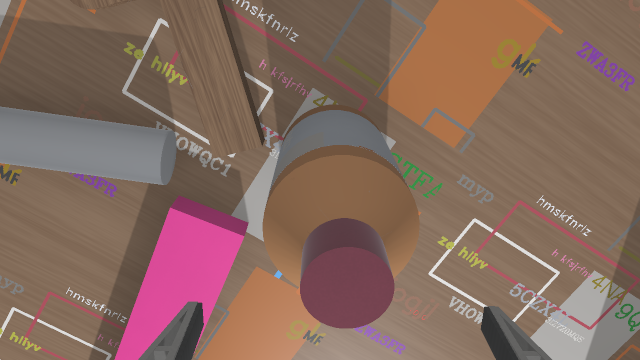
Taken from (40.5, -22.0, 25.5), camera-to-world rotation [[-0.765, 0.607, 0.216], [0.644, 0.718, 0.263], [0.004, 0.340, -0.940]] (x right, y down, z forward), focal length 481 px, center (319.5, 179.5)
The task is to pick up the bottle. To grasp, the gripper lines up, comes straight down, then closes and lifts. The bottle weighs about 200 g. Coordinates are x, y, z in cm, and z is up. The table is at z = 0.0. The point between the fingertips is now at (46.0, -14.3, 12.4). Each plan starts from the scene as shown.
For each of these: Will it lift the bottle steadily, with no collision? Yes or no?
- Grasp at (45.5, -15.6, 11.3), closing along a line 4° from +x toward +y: Yes
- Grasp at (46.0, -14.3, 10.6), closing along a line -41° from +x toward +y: No
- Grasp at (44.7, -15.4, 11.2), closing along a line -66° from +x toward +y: Yes
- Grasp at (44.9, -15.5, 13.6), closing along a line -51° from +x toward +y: No
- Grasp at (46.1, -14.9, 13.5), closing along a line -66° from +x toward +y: No
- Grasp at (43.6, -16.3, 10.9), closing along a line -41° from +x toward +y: No
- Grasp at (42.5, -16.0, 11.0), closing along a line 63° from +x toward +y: No
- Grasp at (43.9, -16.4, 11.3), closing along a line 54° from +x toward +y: Yes
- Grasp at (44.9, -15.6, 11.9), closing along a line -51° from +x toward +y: Yes
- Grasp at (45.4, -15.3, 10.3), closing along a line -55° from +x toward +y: Yes
